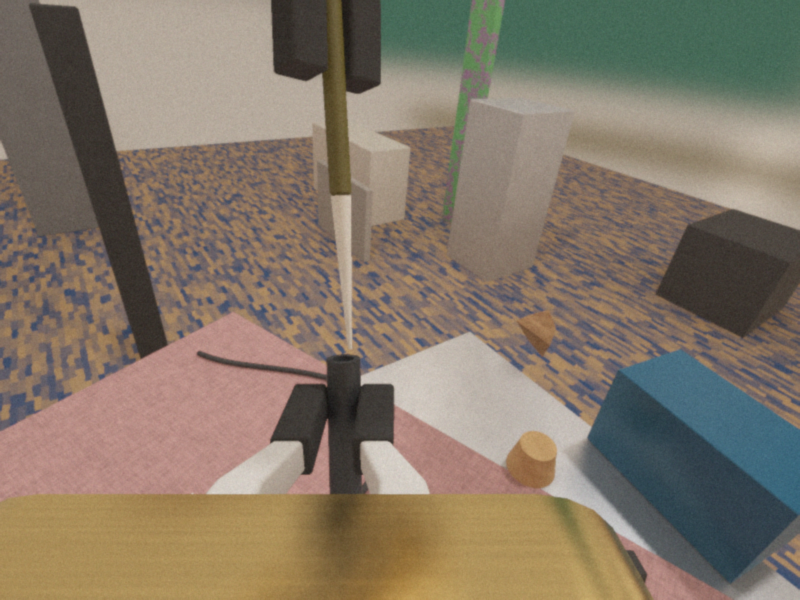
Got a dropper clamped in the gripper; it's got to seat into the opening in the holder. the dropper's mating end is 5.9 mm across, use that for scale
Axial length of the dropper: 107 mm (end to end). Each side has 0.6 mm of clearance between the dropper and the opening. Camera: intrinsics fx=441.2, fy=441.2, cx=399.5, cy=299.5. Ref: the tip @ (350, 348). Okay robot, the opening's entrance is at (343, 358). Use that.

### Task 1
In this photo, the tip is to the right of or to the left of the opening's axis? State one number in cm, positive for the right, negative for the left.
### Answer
0.2

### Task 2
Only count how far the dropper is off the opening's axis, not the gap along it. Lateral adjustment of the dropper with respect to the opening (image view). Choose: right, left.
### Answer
Left

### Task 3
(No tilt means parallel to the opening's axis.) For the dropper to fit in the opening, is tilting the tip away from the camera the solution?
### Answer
No

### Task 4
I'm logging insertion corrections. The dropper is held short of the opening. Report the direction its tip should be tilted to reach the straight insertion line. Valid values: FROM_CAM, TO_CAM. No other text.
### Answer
TO_CAM

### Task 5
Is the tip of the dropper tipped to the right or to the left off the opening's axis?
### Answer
right

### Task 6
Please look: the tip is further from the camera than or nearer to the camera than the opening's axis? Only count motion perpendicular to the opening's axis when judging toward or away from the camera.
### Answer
nearer

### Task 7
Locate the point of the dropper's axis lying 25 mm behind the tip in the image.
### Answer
(345, 270)

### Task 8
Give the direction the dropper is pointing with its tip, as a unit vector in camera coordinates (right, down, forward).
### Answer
[0.04, 0.98, 0.17]

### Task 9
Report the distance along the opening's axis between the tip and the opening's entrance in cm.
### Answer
0.4 cm

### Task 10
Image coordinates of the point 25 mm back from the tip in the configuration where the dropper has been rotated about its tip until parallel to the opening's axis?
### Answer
(348, 269)

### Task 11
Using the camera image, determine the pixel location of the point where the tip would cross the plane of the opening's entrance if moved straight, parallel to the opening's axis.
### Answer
(350, 361)
